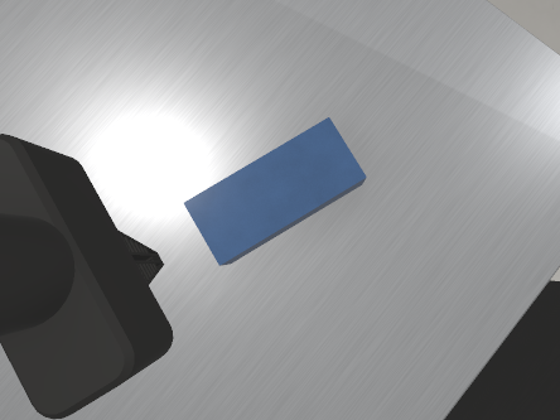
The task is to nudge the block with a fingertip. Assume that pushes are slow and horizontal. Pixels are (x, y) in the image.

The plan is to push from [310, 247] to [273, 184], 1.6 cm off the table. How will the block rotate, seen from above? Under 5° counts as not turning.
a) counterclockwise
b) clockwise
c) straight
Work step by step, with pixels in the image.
In the image, it goes mostly up.
The center of mass is at [278, 193].
The push's line passes through the center of mass.
Pushing up, through the center of mass, slides it with almost no turn.
Answer: c
